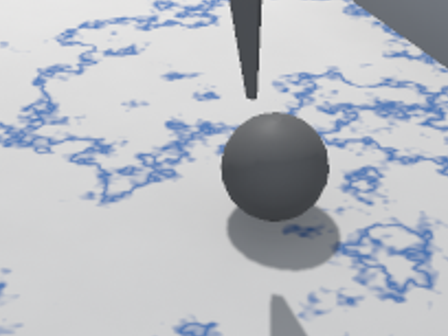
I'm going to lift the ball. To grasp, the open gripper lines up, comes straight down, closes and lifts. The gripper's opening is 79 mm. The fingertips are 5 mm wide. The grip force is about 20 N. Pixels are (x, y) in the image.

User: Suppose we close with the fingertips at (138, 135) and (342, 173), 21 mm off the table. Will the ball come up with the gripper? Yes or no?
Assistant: Yes
